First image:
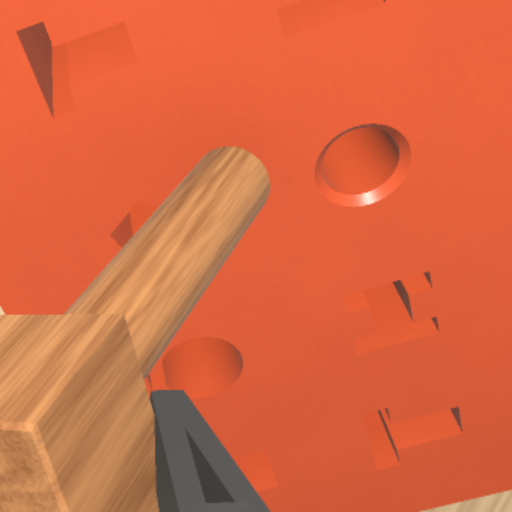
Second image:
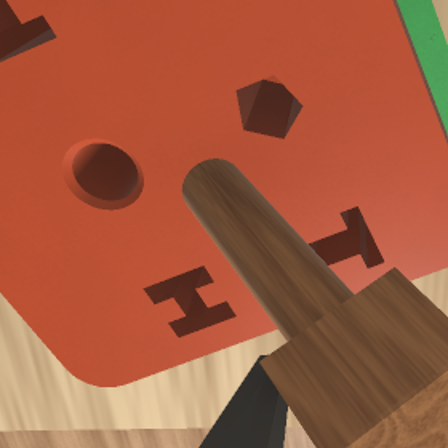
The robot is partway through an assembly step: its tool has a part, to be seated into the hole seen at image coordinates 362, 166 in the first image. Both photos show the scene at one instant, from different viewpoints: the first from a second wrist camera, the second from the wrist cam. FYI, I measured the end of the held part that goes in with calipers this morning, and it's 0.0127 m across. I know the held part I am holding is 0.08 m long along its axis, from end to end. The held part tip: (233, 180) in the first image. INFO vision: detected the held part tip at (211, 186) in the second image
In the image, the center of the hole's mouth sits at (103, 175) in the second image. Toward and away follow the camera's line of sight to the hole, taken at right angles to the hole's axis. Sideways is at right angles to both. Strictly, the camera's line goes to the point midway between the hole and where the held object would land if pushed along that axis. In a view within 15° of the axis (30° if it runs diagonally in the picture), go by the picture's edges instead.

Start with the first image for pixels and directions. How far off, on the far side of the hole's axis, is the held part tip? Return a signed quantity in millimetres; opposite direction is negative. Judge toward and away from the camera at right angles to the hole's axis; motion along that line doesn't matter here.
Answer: -11.9

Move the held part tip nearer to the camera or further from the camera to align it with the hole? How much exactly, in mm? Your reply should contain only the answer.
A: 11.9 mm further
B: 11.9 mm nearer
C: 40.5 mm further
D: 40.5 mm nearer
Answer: A

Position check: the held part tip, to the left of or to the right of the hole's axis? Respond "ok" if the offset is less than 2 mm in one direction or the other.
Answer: Left

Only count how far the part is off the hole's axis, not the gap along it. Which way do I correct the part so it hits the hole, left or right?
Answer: right

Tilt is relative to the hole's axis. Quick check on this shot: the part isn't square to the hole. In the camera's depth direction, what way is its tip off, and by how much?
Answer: Away from the camera, 18°

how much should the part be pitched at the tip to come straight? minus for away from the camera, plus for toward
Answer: +18°

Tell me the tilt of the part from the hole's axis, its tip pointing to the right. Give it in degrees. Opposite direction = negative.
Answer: 23

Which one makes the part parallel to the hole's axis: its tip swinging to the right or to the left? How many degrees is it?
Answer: Left, 23°

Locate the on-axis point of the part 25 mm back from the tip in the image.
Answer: (178, 250)

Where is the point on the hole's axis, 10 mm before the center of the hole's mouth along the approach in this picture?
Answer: (380, 197)

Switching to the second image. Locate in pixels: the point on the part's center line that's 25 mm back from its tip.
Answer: (258, 242)

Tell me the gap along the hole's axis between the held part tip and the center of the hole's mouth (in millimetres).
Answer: 5.6 mm

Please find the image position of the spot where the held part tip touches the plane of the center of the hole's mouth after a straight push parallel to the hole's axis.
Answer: (216, 174)

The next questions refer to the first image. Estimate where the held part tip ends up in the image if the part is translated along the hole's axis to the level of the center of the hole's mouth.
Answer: (227, 163)

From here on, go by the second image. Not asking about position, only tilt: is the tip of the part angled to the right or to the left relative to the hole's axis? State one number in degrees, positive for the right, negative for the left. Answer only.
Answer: -25

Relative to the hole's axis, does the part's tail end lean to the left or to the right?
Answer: Right
